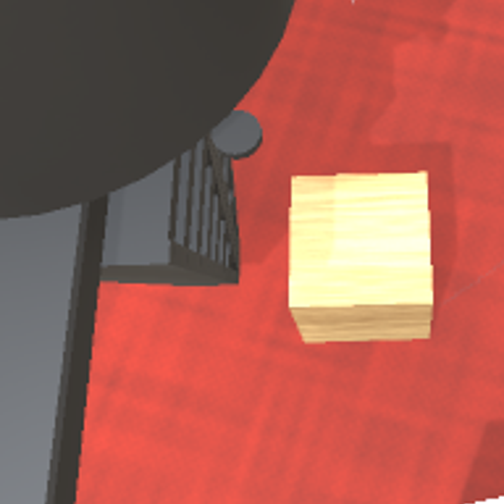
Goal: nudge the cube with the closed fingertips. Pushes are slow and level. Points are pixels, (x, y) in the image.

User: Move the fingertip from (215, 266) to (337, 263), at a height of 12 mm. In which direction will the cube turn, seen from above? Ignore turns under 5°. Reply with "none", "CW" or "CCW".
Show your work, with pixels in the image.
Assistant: In the image, it goes mostly right.
The center of mass is at (363, 261).
The push's line passes through the center of mass.
Pushing right, through the center of mass, slides it with almost no turn.
Answer: none
